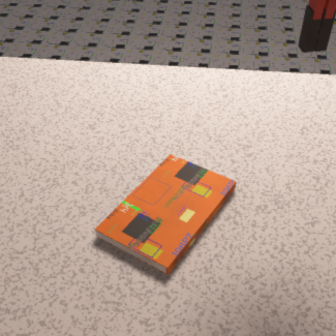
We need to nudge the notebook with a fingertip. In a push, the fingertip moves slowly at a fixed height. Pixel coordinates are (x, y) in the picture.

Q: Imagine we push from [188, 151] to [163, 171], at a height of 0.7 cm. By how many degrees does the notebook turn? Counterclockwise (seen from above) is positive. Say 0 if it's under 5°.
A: 14
